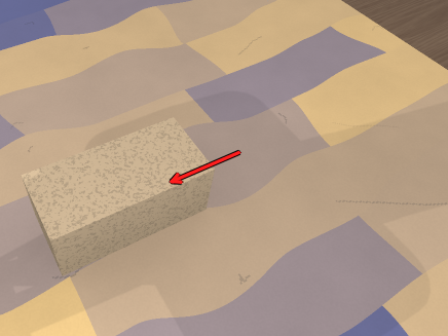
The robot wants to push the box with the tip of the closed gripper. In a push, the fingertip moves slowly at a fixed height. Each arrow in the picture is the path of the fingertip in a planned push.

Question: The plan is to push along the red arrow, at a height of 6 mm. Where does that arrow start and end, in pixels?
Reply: From (238, 152) to (171, 181)

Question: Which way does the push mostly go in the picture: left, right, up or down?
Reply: left

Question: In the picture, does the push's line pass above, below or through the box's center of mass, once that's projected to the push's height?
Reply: Through it

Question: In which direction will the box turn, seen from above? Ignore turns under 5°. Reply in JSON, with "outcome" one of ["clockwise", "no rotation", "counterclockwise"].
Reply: {"outcome": "no rotation"}
